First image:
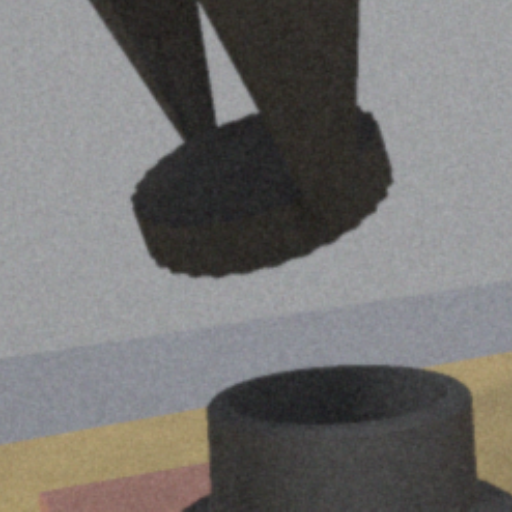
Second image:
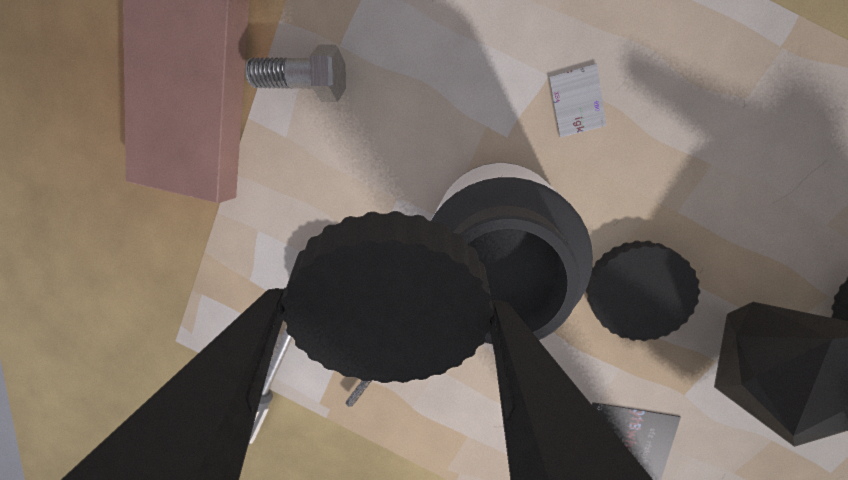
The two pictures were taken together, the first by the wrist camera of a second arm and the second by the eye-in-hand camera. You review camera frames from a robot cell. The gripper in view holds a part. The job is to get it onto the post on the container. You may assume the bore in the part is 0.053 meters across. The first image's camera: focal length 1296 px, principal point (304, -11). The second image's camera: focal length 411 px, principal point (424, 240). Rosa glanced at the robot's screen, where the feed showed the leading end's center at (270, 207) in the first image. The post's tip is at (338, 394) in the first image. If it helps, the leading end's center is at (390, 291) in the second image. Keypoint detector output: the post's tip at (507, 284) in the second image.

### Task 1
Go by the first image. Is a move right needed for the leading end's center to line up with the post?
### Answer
Yes
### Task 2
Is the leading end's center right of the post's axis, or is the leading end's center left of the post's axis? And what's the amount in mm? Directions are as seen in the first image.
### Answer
12 mm left
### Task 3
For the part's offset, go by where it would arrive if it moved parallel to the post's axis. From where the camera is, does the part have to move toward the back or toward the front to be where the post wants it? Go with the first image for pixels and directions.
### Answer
front
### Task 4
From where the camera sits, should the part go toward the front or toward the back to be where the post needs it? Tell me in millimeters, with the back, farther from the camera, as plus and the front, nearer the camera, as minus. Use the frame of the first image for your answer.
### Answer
-36 mm
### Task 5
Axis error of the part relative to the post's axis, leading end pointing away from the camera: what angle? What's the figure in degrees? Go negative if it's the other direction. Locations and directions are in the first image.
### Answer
19.6
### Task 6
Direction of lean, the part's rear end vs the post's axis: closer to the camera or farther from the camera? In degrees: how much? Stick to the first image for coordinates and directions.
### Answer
19.6° closer
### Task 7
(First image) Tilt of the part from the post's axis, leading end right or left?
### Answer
Right
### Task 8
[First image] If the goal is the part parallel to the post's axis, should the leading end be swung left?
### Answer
Yes
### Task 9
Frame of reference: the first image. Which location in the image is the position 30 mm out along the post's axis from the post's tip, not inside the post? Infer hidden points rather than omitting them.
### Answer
(329, 239)
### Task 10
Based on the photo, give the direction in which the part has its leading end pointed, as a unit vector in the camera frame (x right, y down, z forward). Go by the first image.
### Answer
[0.29, 0.92, 0.27]
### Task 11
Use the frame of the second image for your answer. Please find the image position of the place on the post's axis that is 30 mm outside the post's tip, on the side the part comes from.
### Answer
(513, 322)
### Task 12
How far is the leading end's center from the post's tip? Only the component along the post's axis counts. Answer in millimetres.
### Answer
33 mm
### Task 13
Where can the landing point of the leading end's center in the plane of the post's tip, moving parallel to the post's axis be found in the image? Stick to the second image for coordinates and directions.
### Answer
(409, 256)
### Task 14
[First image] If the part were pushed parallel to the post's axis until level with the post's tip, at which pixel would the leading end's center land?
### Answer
(278, 357)
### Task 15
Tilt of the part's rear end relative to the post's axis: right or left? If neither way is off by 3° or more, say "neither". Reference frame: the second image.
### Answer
Right
